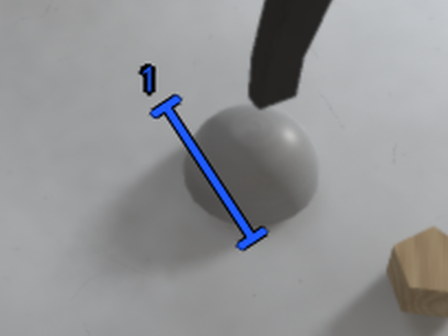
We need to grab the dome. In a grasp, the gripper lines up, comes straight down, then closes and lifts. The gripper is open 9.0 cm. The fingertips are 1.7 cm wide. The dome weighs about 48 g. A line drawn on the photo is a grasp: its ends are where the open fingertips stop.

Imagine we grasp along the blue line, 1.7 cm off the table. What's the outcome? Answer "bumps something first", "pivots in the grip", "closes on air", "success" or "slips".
slips
